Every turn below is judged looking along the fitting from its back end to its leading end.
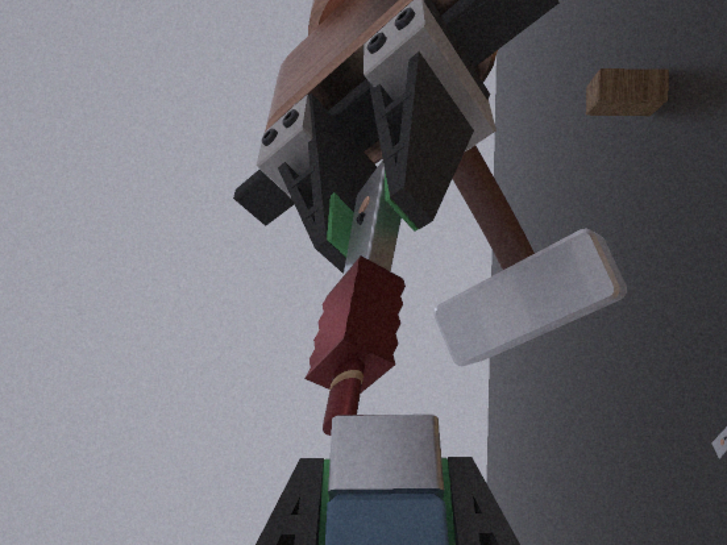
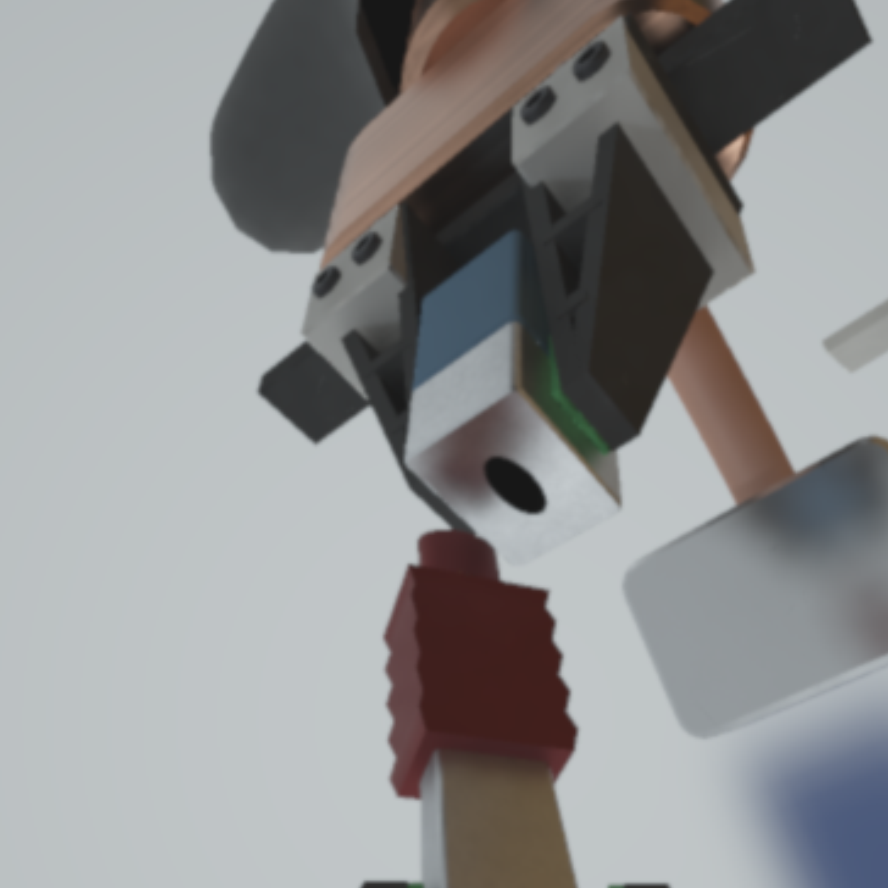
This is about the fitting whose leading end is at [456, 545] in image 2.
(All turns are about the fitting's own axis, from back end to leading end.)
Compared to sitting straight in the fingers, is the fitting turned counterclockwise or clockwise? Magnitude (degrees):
19° clockwise
